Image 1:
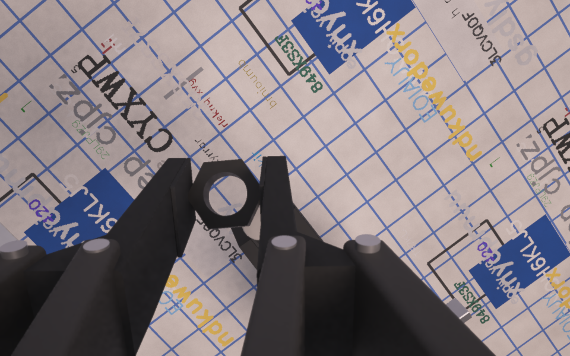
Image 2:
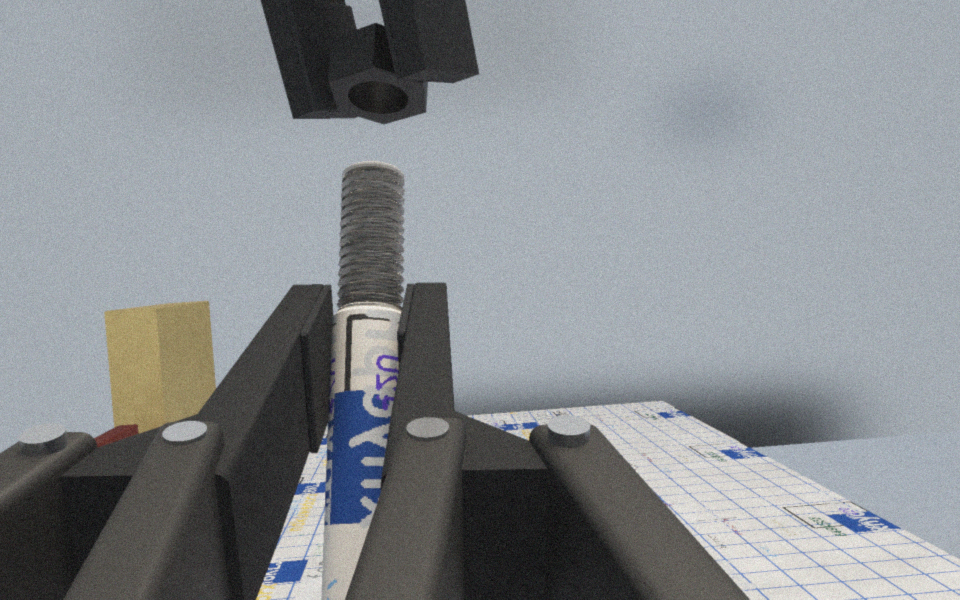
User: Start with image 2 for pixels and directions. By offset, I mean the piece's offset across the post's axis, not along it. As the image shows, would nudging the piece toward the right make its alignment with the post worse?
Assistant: Yes
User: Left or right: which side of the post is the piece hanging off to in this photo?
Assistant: right
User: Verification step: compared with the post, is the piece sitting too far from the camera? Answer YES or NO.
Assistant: YES
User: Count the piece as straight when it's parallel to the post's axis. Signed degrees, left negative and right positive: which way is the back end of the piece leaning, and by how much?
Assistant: +3°
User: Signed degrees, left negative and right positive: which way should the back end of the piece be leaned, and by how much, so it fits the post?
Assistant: -3°
